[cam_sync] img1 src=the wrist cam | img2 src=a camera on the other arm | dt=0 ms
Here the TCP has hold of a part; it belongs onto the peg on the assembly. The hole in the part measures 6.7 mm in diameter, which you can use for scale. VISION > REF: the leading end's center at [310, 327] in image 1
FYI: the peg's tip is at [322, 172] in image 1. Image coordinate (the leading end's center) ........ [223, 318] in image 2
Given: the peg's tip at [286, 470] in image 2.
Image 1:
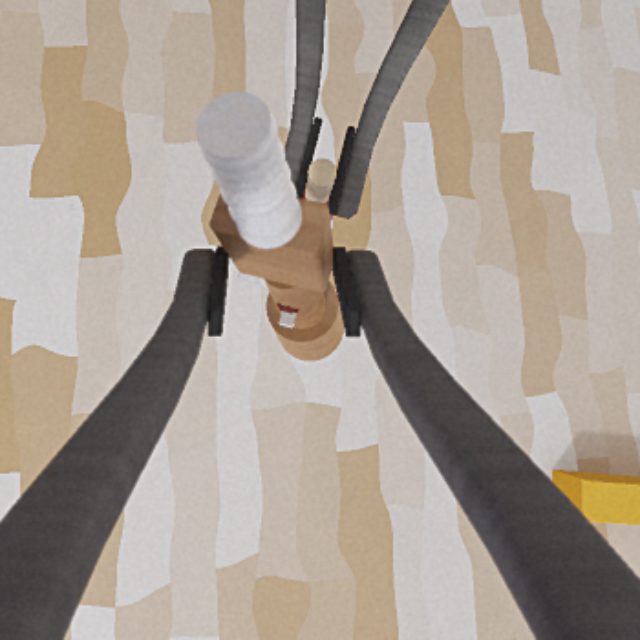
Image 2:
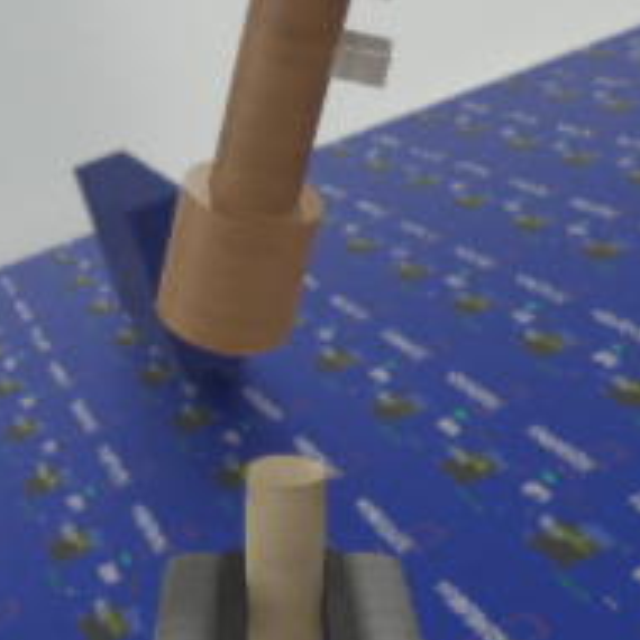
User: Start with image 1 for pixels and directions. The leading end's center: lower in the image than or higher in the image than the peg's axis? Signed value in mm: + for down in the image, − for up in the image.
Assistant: +34
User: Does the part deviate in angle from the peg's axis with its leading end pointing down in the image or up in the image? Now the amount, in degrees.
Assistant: 16.6° down
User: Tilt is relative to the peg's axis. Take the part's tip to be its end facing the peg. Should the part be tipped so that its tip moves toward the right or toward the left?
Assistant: Its tip should move toward the left.
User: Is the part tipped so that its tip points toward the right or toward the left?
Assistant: Its tip points toward the right.
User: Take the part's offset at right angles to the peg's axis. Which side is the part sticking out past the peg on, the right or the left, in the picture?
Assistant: left
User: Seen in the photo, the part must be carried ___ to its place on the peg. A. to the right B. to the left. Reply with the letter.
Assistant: A
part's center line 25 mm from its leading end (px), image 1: [295, 288]
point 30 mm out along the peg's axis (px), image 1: [329, 143]
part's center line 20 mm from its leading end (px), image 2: [264, 148]
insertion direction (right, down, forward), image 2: [-0.01, 0.97, 0.24]
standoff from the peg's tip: 3 mm
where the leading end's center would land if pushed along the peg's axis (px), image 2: [223, 345]
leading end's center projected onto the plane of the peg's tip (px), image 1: [310, 326]
